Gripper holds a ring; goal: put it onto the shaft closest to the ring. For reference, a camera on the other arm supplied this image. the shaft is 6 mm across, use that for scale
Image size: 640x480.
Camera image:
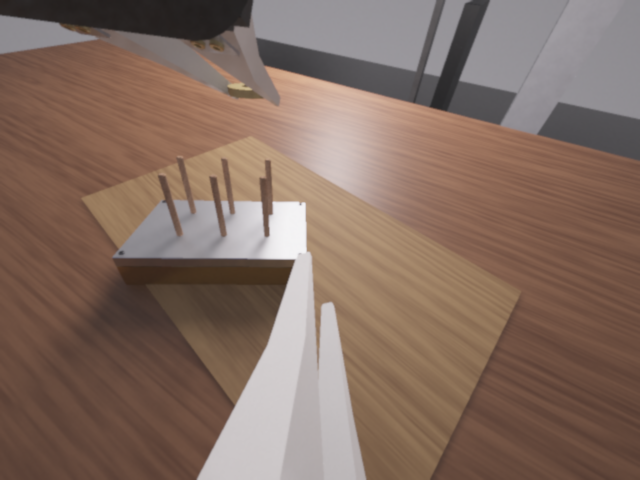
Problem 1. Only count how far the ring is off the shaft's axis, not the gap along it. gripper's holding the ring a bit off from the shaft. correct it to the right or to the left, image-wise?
to the right
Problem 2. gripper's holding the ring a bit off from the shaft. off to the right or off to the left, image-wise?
to the left
